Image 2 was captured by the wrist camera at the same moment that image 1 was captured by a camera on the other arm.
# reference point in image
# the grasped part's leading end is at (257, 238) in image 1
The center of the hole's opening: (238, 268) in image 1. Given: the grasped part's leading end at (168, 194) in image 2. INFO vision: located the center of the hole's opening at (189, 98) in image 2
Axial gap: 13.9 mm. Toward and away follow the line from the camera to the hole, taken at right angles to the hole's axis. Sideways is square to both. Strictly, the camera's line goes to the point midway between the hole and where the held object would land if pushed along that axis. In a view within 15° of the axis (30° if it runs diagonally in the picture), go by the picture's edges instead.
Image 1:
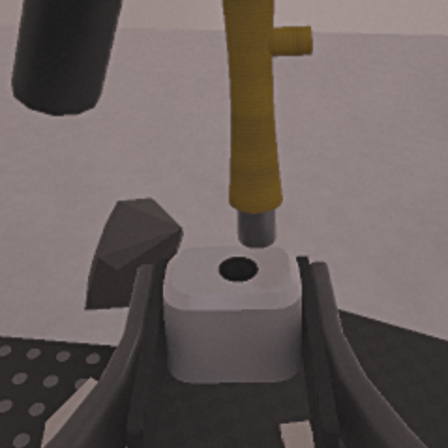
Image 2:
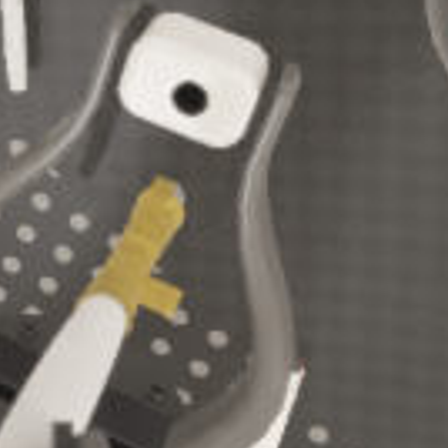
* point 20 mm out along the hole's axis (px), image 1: (235, 164)
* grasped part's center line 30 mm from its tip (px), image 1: (250, 45)
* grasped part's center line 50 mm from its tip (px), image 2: (84, 351)
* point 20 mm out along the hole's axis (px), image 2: (165, 144)
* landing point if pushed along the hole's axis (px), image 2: (184, 160)
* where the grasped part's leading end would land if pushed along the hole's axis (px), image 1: (258, 317)
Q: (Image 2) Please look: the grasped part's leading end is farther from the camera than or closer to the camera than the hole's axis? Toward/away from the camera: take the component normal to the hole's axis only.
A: farther
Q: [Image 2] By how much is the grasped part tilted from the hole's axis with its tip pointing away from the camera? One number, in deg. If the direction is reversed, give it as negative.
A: 2
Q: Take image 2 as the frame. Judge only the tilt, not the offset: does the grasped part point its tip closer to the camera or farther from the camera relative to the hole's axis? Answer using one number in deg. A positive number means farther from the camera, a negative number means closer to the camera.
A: 2
